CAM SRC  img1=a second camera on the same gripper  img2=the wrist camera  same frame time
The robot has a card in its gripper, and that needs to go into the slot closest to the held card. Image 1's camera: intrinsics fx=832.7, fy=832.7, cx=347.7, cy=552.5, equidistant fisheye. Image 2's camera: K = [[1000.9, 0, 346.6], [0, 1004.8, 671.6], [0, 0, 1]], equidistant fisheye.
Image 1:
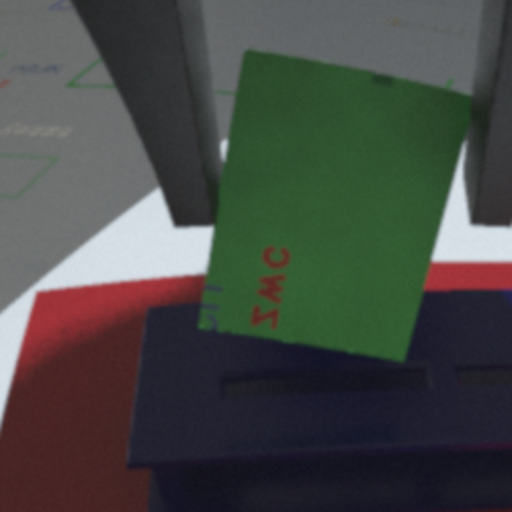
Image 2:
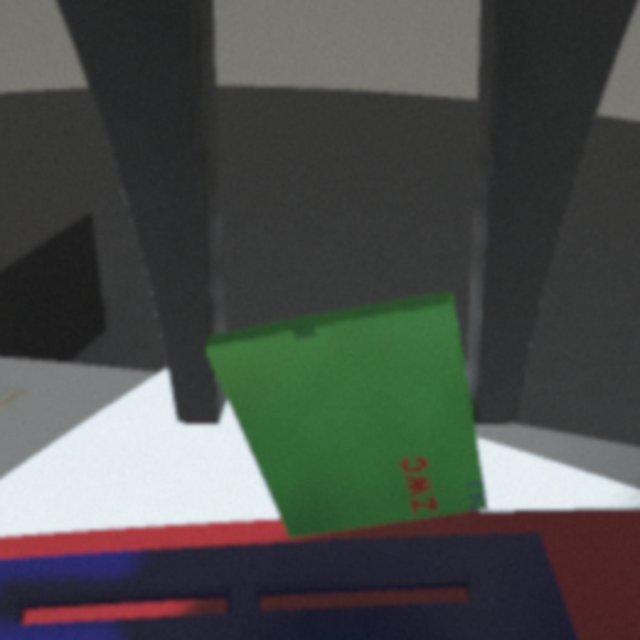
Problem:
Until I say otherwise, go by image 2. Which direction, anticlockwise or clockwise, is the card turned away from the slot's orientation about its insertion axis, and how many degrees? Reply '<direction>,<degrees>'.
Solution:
clockwise,4
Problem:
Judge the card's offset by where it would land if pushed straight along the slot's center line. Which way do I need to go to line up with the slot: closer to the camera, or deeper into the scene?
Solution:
Closer to the camera.
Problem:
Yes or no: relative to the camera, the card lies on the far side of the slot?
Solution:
Yes
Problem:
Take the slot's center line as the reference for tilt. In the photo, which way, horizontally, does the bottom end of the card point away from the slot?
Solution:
Right
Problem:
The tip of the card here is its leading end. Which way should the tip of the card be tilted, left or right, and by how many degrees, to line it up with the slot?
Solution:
Left, 11 degrees
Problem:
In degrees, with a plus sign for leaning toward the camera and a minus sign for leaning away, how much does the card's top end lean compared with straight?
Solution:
+18°
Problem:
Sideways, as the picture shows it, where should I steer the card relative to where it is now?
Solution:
Further left
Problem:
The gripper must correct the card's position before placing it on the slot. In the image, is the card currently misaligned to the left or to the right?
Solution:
To the right
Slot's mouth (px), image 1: (325, 378)
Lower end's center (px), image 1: (302, 340)
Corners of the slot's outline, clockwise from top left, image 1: (224, 374), (424, 363), (428, 384), (223, 395)
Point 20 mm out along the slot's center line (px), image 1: (322, 250)
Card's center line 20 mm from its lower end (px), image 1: (337, 176)
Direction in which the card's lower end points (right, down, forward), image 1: [-0.21, 0.76, 0.62]
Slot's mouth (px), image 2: (365, 592)
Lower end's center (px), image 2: (387, 517)
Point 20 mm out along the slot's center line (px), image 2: (367, 451)
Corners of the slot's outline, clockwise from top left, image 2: (260, 587), (466, 577), (471, 597), (260, 607)
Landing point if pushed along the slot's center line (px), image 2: (385, 577)
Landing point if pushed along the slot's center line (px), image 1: (305, 395)
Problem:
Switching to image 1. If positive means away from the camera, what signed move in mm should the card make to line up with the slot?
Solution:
+2.7 mm
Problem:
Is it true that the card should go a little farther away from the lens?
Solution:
Yes
